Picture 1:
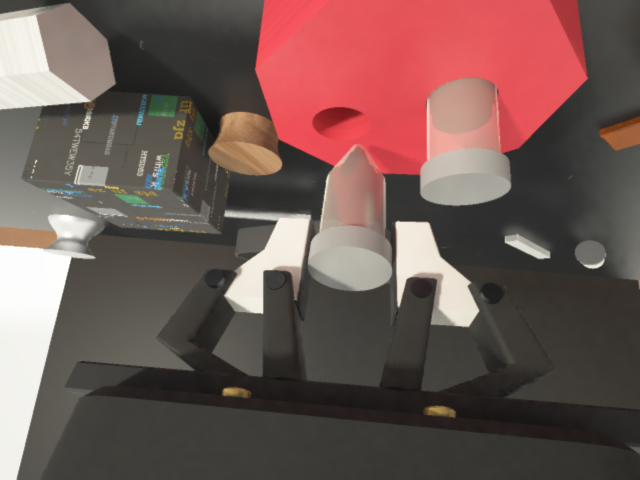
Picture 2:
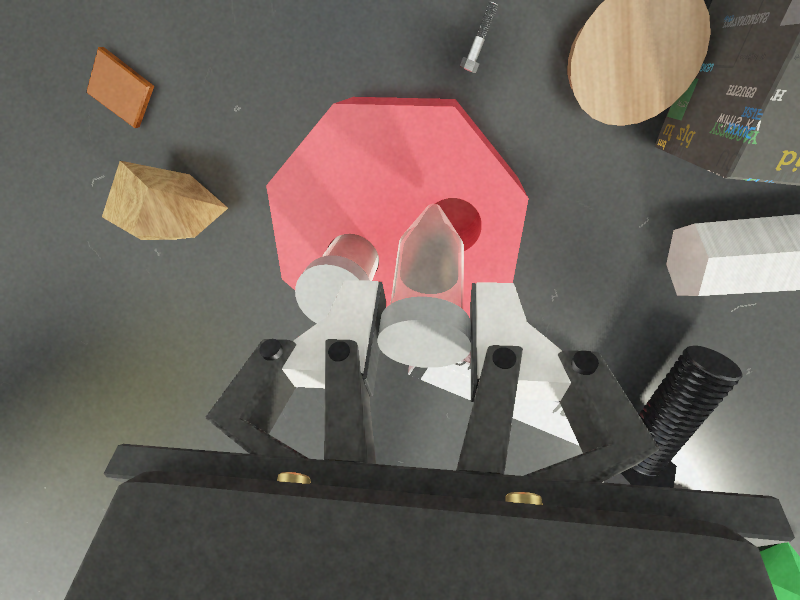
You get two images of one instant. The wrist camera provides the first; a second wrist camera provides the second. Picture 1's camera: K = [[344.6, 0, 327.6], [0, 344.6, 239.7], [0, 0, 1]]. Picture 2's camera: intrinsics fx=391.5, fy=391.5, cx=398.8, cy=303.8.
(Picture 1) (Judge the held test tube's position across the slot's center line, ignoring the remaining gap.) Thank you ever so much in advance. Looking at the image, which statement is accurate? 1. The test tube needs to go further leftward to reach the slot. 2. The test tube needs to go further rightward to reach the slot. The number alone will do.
1

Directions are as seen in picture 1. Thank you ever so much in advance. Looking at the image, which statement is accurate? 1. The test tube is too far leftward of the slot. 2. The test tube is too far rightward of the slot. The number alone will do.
2

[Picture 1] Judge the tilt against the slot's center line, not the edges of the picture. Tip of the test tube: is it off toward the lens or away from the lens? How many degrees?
Away from the lens, 22°

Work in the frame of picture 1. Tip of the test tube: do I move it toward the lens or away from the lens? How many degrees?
Toward the lens, 22°

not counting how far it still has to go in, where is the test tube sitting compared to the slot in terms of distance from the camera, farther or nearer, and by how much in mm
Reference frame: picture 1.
farther, 6.8 mm

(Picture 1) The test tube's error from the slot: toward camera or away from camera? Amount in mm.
Away from camera, 6.8 mm.

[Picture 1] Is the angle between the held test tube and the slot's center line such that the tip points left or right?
right

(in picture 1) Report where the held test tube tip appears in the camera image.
(358,149)

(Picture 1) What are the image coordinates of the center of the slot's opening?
(341,124)

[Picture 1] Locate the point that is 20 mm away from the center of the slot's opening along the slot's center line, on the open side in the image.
(337,183)

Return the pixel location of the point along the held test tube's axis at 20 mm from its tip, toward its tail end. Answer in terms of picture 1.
(355,193)

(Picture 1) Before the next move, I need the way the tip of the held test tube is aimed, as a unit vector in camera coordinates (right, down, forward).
[0.10, -0.81, 0.58]

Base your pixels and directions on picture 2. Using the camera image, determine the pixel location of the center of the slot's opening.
(451,226)

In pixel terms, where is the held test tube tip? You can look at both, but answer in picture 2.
(433,209)

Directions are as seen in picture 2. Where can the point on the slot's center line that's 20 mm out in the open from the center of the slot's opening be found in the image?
(450,252)

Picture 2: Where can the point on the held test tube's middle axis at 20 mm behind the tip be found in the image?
(430,258)

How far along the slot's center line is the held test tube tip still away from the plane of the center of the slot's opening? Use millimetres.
4.7 mm

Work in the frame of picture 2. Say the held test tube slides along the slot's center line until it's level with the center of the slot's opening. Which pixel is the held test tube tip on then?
(434,204)

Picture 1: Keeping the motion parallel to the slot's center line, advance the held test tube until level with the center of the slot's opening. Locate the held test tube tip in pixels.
(358,137)
